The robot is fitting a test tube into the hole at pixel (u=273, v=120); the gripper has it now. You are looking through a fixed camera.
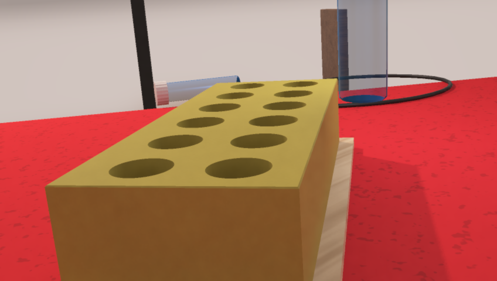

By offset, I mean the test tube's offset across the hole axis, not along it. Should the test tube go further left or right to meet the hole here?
left

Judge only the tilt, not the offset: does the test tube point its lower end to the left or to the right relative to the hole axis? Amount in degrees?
0°

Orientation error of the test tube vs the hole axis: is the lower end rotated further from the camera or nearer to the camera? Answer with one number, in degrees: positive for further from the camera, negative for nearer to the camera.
0

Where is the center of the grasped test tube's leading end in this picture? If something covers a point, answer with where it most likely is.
(363, 98)

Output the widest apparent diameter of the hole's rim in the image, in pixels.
49

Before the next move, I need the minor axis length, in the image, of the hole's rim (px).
11

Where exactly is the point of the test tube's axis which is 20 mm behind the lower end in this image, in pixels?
(362, 47)

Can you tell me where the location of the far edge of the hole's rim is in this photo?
(275, 115)

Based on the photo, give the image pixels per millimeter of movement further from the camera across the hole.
0.6

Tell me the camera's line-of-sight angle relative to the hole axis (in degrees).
77

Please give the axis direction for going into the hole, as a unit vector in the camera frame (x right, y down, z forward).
[0.07, 0.97, 0.25]

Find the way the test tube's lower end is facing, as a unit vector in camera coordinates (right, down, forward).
[0.06, 0.97, 0.25]

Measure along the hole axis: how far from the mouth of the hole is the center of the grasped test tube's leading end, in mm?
7.1 mm

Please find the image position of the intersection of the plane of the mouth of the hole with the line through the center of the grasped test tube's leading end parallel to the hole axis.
(363, 116)

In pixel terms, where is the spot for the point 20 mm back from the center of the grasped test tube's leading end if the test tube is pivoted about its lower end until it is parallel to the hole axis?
(362, 47)
